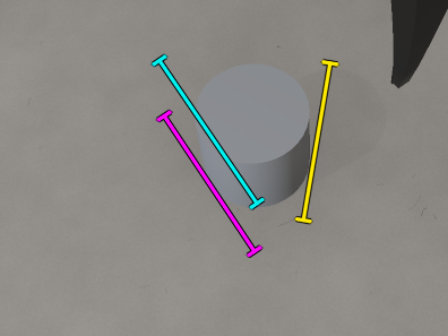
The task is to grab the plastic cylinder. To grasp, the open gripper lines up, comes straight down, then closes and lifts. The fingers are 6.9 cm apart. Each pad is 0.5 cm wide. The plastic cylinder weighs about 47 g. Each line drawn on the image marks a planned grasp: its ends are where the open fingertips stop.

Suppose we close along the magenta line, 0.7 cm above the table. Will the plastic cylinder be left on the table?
Yes.
